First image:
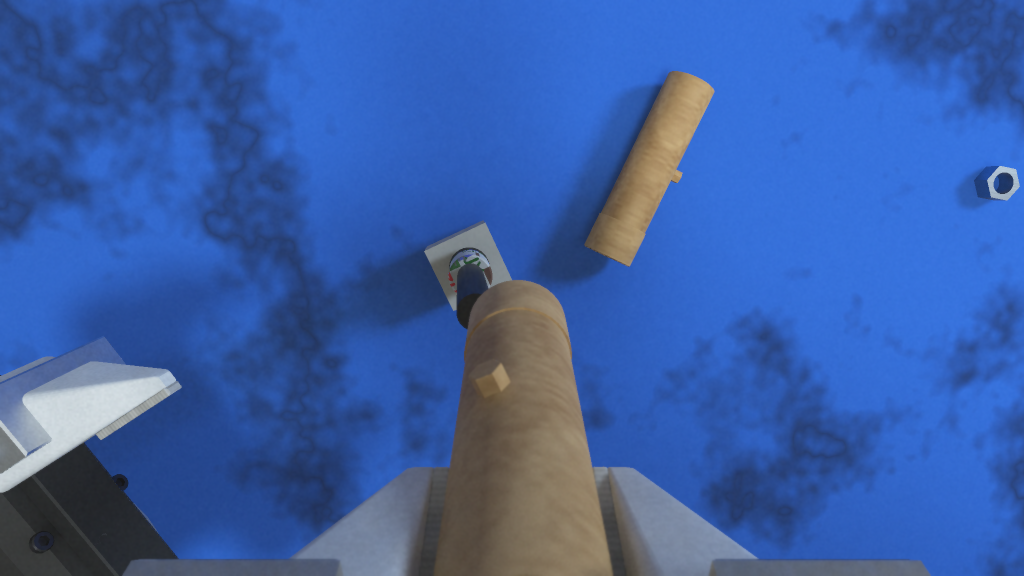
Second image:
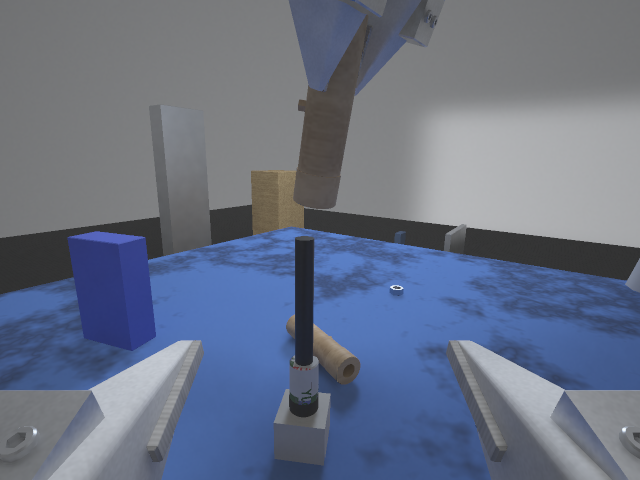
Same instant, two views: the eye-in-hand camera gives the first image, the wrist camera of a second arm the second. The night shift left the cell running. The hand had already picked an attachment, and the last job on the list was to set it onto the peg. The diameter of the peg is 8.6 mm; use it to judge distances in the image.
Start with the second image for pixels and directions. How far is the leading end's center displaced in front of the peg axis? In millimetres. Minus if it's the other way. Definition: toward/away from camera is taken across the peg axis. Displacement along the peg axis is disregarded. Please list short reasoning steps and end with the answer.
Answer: Leading end at (314, 201), peg at (304, 238)
Gap along the axis ≈ 15.3 mm
Pushed straight on, it lands at (314, 235)
Its miss has a component of 3.3 px away from the viewer
Scale that way ≈ 0.5 px/mm
Offset = 3.3 / 0.5 = 6.6 mm
=> -6.6

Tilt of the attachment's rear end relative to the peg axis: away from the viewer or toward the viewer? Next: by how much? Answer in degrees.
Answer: toward, 11°

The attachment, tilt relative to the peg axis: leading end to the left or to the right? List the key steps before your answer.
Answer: Leading end at (314, 201)
50 mm back along its center line: (333, 79)
If it were straight, that would be at (315, 80)
The difference has a component of 16.4 px to the right
At about 2.5 px/mm, that's 16.4 / 2.5 = 6.6 mm
Its rear end leans asin(6.6 / 50) = 8° that way, so its leading end points to the left
=> left

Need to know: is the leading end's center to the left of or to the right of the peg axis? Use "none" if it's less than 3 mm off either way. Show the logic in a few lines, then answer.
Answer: Leading end at (314, 201), peg at (304, 238)
Gap along the axis ≈ 15.3 mm
Pushed straight on, it lands at (314, 235)
Its miss has a component of 9.4 px to the right
Scale that way ≈ 2.23 px/mm
Offset = 9.4 / 2.23 = 4.2 mm
=> right
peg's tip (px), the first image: (475, 312)
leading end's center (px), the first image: (517, 324)
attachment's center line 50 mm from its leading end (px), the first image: (521, 492)
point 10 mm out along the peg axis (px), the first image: (477, 321)
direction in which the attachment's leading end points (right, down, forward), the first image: [0.00, -0.35, 0.94]
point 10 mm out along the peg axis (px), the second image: (304, 215)
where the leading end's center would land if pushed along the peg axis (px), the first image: (510, 310)

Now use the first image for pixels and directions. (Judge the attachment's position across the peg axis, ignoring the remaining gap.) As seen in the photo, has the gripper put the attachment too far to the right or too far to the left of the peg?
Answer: It has put it too far to the right.

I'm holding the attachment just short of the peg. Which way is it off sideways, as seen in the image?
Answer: Right.

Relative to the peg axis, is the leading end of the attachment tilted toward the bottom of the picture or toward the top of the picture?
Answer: up
